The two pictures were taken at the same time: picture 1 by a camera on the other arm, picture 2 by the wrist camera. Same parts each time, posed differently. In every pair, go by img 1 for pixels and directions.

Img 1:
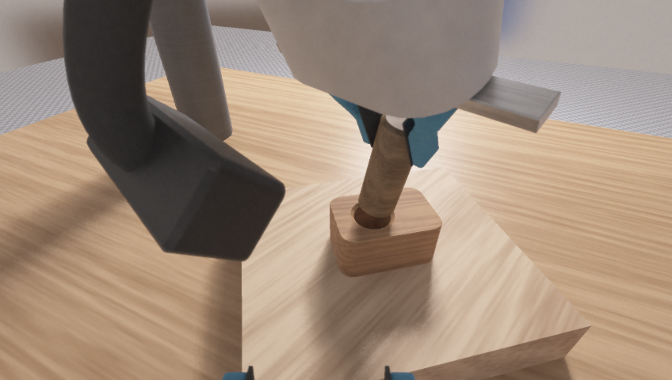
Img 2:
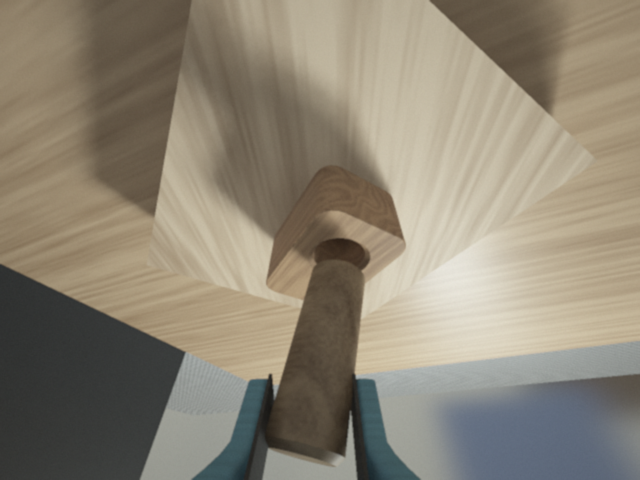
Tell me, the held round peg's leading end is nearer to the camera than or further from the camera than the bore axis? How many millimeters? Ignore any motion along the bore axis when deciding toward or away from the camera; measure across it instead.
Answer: 1.8 mm further

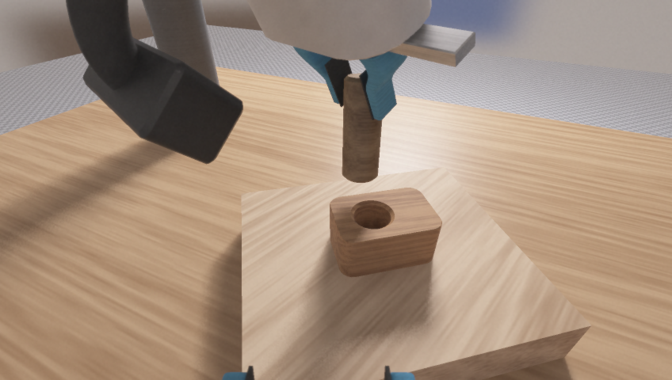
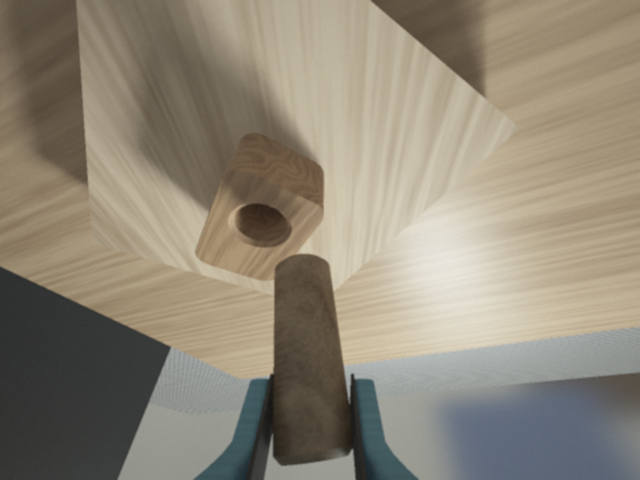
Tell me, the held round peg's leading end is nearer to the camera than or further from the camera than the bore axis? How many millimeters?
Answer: 17.2 mm further

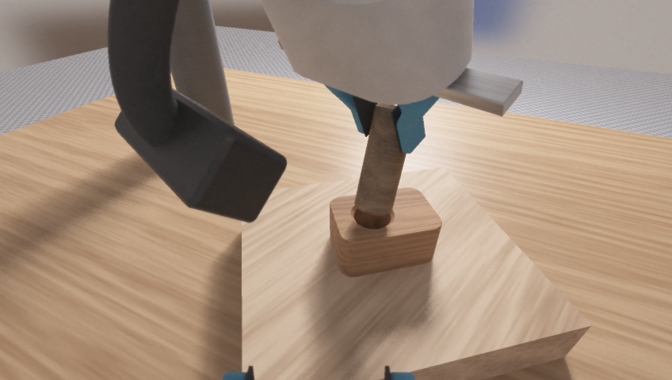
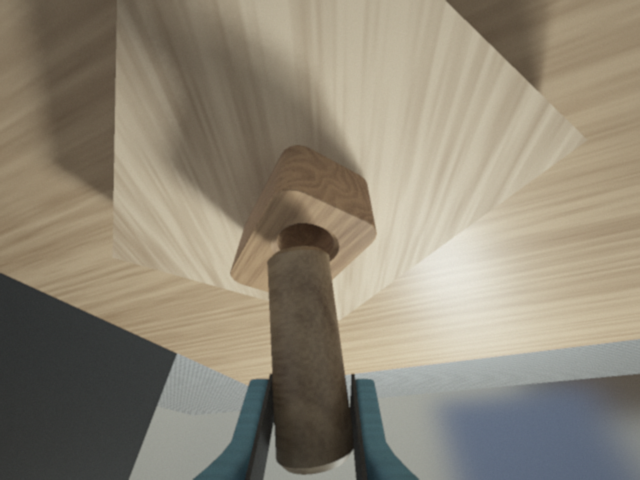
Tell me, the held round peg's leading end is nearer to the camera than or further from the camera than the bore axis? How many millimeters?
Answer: 3.9 mm nearer

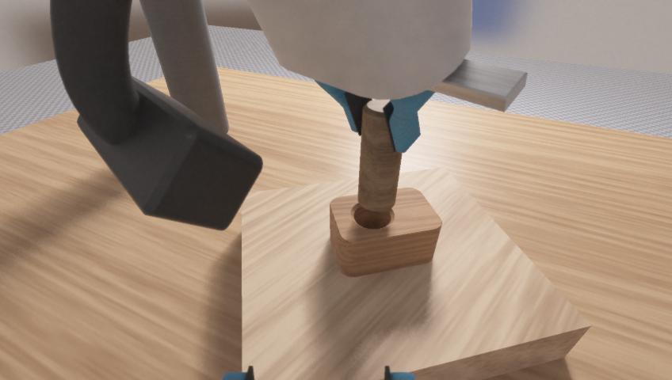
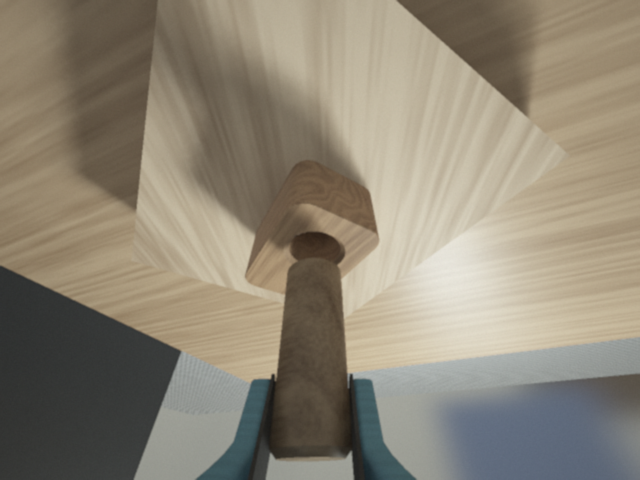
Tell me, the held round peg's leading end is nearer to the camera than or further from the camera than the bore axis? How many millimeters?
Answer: 2.0 mm further
